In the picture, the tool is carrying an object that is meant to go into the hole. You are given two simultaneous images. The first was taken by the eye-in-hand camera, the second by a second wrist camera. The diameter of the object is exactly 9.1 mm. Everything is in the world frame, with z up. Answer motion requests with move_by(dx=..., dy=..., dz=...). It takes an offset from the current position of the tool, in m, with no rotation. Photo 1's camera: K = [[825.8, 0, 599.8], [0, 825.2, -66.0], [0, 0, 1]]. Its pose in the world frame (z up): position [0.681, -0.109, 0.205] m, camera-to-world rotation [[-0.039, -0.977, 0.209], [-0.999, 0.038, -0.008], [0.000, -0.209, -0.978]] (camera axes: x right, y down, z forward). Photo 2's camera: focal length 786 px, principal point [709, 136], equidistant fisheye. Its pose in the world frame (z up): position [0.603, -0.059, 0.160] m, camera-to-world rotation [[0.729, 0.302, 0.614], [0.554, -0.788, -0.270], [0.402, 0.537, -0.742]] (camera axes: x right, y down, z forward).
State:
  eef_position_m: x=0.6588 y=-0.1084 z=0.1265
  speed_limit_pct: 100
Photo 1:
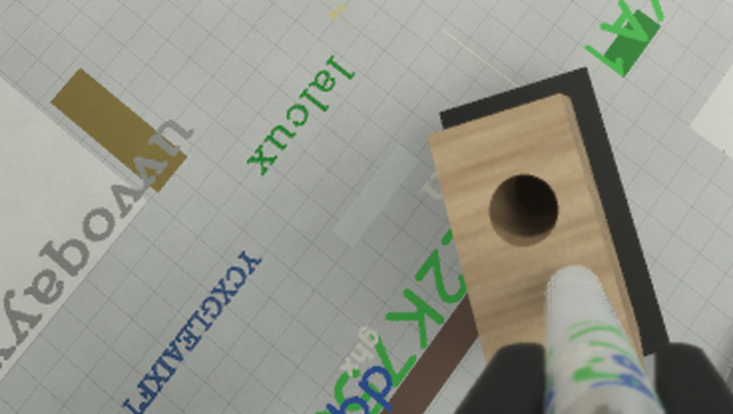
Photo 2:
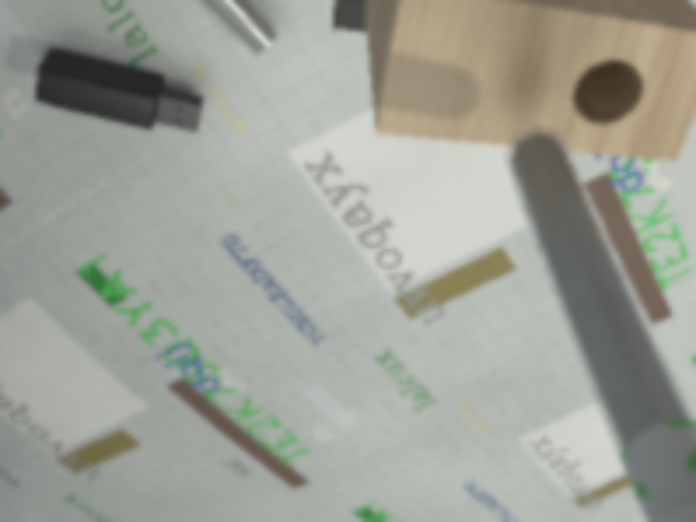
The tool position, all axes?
x=0.6588 y=-0.1084 z=0.1265
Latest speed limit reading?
100%
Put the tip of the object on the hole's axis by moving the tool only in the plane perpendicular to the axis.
move_by(dx=0.0118, dy=0.0085, dz=0.0000)
